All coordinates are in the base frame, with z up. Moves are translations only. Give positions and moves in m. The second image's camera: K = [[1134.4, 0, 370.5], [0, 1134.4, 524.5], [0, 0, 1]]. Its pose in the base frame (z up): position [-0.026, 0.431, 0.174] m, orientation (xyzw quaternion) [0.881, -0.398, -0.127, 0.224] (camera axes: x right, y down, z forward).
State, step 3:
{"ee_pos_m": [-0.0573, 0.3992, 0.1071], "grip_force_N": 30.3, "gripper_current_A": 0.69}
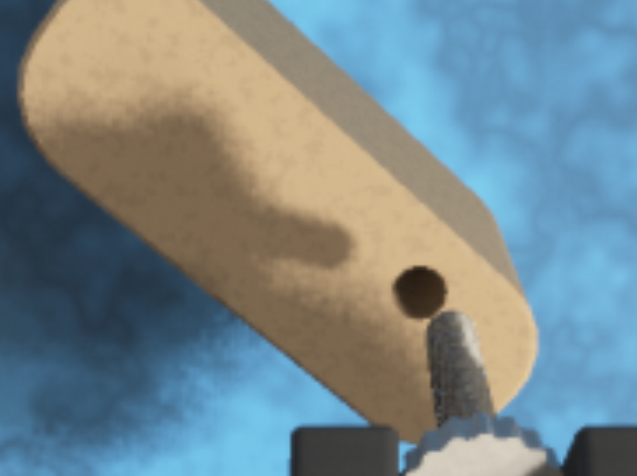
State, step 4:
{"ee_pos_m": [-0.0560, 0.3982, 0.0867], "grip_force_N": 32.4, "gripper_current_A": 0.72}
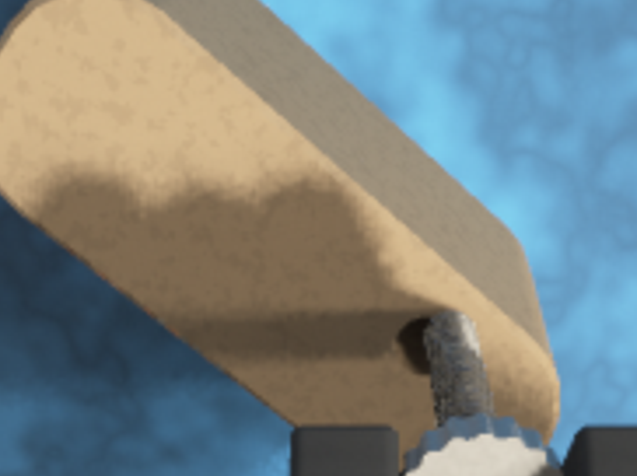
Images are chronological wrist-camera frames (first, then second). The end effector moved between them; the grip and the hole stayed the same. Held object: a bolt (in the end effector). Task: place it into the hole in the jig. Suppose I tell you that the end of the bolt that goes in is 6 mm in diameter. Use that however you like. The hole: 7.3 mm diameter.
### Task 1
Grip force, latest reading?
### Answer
32.4 N

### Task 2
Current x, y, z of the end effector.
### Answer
[-0.0560, 0.3982, 0.0867]

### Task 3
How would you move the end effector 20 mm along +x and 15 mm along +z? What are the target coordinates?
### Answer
[-0.0360, 0.3982, 0.1017]

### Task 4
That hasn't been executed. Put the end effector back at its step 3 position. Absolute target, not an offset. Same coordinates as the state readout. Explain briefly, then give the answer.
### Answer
Now at [-0.0560, 0.3982, 0.0867]
Move by [-0.0013, 0.0010, 0.0204]
x: -0.0560 - 0.0013 = -0.0573
y: 0.3982 + 0.0010 = 0.3992
z: 0.0867 + 0.0204 = 0.1071
Answer: [-0.0573, 0.3992, 0.1071]
